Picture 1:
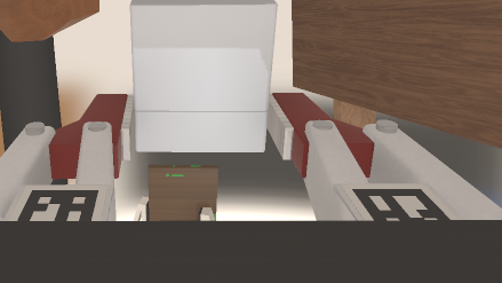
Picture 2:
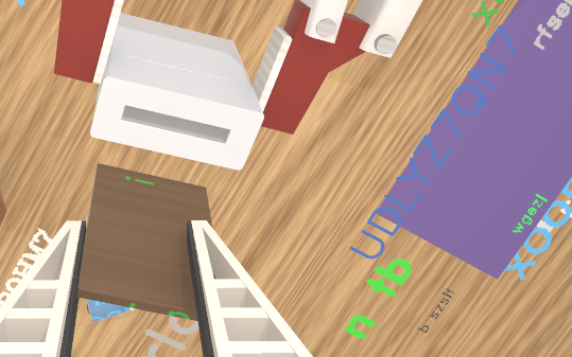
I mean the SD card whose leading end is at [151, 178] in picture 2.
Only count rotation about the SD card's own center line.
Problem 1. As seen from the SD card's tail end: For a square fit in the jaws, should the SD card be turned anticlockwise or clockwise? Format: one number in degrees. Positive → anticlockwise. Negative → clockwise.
+15

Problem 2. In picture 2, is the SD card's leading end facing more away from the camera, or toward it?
Away
